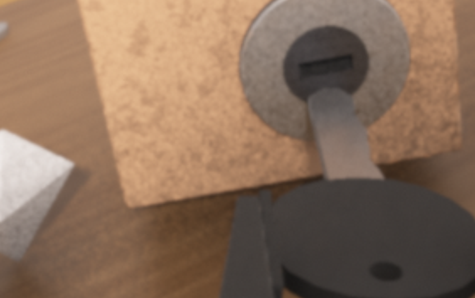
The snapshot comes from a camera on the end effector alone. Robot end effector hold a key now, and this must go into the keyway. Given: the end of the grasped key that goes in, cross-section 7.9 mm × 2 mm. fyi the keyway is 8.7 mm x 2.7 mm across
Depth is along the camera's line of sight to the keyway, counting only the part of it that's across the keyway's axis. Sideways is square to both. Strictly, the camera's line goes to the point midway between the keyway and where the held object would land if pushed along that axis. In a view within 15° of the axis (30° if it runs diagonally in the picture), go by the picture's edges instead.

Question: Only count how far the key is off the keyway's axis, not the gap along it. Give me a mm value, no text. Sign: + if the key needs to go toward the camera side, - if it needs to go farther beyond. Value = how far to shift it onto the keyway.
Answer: 5
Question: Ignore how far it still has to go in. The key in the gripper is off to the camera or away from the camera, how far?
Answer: Away from the camera, 5 mm.
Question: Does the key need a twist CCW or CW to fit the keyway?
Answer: It needs a 10° twist CCW.
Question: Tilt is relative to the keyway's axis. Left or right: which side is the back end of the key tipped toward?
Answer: Left
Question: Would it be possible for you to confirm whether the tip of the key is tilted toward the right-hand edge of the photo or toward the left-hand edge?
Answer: It is tilted toward the right-hand edge.
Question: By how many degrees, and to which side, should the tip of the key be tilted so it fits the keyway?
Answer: 3° to the left
